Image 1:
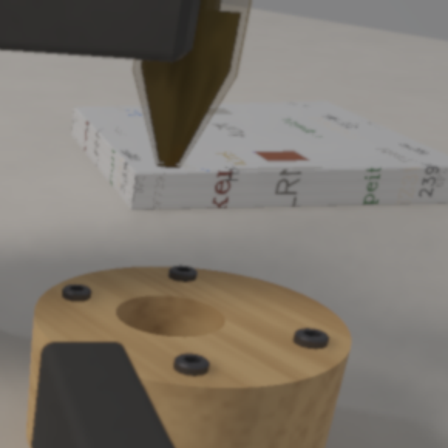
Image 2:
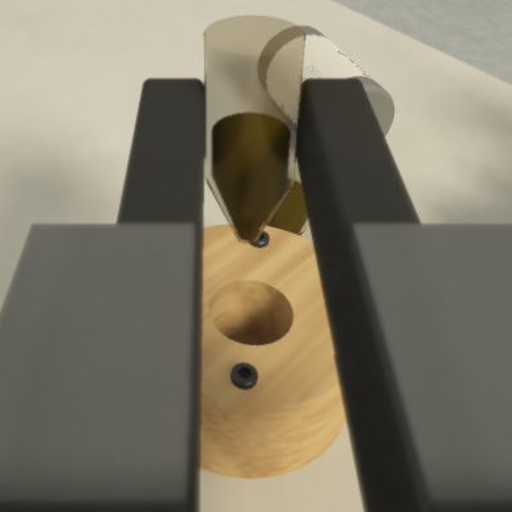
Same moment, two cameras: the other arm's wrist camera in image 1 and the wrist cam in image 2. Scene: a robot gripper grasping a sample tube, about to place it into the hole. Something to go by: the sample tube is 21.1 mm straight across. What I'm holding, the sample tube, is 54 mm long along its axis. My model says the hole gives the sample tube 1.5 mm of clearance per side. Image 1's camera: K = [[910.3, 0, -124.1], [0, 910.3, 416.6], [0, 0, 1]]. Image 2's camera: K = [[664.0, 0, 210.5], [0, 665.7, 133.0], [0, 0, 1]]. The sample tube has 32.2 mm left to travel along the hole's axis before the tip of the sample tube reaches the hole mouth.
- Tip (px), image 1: [168, 166]
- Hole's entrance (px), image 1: [169, 315]
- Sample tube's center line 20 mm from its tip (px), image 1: [185, 67]
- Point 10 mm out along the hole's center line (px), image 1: [175, 273]
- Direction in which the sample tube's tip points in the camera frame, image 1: [-0.03, 0.89, 0.45]
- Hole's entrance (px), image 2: [251, 311]
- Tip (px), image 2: [247, 237]
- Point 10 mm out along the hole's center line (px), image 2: [255, 285]
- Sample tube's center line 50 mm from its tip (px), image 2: [253, 53]
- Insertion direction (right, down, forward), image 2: [-0.07, 0.84, 0.54]
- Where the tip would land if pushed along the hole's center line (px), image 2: [235, 325]
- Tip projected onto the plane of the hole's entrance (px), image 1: [149, 304]
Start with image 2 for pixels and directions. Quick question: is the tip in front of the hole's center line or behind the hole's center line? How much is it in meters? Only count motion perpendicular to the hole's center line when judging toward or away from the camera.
In front, 0.0059 m
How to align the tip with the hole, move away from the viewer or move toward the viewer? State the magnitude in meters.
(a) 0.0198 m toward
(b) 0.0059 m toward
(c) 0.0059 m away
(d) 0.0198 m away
c
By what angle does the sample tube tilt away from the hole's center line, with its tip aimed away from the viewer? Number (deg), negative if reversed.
-1
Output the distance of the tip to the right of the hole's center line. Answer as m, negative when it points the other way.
-0.0038
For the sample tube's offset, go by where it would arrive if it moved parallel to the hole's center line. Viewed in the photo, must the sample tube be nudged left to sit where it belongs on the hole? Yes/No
No
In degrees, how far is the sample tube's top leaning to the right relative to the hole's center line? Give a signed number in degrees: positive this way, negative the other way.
-4
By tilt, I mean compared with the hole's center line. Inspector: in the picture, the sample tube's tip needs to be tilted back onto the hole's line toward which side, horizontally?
Left
